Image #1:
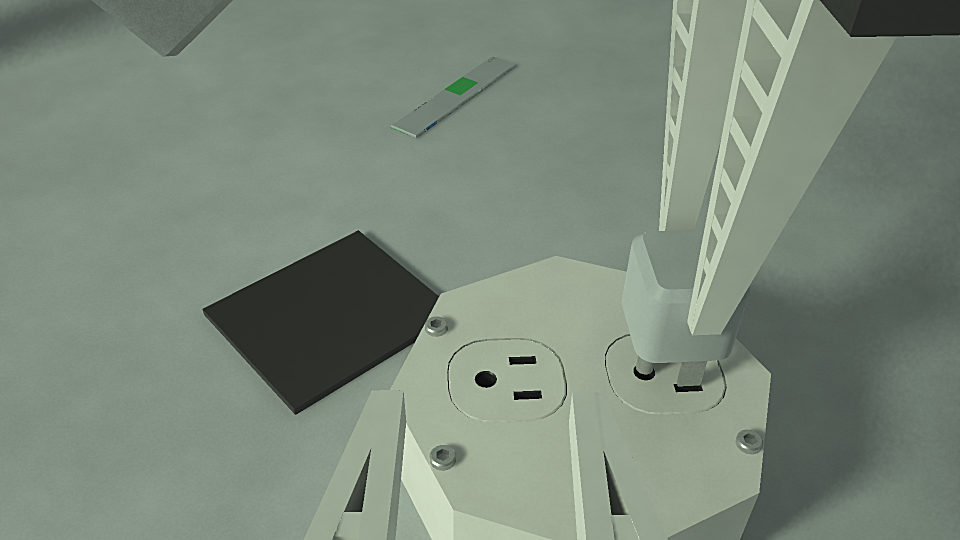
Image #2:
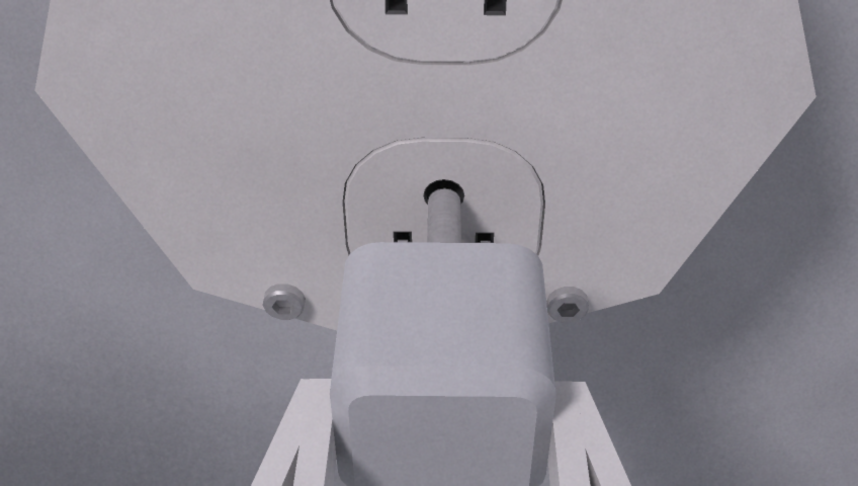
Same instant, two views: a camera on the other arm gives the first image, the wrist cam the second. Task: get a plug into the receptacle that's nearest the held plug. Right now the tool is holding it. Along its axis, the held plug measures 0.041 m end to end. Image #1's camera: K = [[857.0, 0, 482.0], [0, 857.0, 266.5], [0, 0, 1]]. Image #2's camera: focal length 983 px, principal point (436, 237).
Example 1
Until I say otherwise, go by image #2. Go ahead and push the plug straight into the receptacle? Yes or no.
Yes. It's lined up and straight, so guide it straight in.

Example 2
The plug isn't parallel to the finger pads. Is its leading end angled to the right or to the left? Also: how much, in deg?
0°

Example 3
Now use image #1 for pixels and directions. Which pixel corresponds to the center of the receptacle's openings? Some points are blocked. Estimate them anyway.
(664, 371)

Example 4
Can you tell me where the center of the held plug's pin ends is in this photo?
(664, 368)

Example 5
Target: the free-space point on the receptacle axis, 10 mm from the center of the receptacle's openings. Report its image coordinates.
(670, 346)

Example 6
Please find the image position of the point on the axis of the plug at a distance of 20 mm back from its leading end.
(676, 318)

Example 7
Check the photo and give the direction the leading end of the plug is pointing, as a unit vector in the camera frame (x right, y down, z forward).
[-0.02, 0.75, 0.67]

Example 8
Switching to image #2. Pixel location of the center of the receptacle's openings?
(443, 225)

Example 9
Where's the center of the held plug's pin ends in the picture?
(444, 229)

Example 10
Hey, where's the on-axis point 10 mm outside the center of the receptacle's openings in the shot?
(443, 270)

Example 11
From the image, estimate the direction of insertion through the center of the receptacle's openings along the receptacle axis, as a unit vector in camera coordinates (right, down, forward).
[0.01, -0.66, 0.75]

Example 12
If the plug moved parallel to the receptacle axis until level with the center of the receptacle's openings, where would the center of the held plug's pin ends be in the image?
(444, 224)

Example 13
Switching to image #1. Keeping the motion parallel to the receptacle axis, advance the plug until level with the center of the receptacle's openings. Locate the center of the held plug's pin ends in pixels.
(664, 370)
